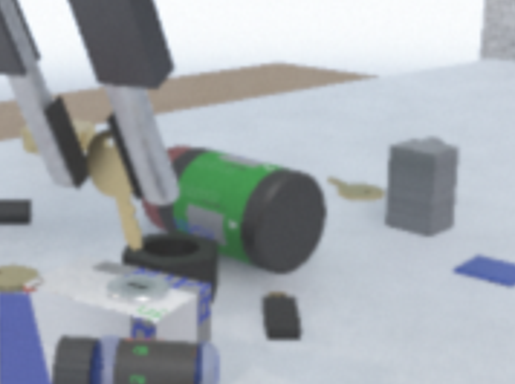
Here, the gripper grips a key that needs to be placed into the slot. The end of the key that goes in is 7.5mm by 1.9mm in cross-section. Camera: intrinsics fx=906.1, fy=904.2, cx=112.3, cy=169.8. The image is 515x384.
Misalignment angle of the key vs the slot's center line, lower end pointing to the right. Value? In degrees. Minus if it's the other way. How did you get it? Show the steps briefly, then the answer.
Lower end at (137, 248)
30 mm back along its center line: (117, 168)
If it were straight, that would be at (135, 169)
The difference has a component of 18.4 px to the left
At about 2.78 px/mm, that's 18.4 / 2.78 = 6.6 mm
Its upper end leans asin(6.6 / 30) = 13° that way, so its lower end points to the right
Answer: 13
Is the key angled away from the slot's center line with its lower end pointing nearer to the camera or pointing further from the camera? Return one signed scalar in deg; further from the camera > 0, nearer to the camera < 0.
-17
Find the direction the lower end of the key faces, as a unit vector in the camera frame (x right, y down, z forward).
[0.24, 0.97, -0.04]
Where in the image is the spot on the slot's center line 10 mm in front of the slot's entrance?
(136, 260)
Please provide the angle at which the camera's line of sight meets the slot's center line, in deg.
68 degrees
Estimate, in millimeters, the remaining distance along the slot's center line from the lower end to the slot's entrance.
14.4 mm
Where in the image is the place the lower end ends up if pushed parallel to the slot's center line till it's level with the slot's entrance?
(138, 285)
